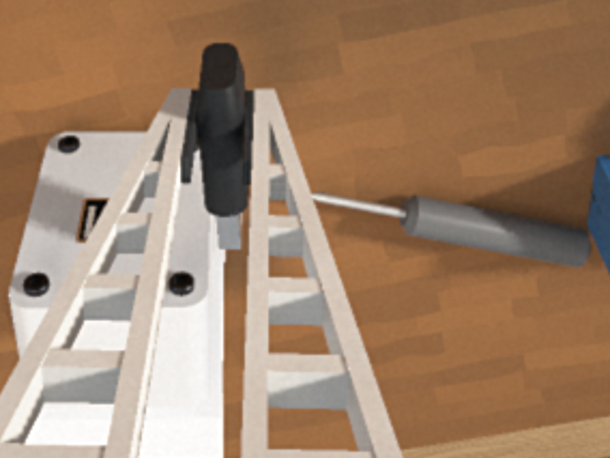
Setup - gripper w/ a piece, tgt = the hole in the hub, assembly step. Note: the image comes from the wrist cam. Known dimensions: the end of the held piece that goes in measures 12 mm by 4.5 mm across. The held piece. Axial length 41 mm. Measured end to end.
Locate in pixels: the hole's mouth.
[93, 219]
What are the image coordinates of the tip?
[231, 227]
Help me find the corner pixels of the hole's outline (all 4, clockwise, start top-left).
[86, 199], [107, 199], [101, 240], [78, 240]
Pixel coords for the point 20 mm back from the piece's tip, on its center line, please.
[225, 153]
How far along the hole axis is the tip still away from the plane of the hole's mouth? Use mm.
12 mm
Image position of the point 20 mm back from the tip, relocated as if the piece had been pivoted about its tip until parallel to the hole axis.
[231, 152]
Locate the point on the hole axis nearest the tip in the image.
[89, 177]
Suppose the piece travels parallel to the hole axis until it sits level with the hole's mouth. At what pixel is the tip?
[231, 270]
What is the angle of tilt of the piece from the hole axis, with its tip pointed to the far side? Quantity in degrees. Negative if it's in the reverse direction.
0.6
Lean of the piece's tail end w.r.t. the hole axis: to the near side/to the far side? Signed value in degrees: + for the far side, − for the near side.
-0.6
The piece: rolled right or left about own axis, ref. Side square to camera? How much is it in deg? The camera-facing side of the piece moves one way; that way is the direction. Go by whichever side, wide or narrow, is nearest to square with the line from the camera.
5.6° left
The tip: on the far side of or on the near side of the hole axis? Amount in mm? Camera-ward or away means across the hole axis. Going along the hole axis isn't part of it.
18 mm to the near side
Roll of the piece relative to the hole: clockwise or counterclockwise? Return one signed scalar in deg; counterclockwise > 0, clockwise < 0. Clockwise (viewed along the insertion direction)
-2.3
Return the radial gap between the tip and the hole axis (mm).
34
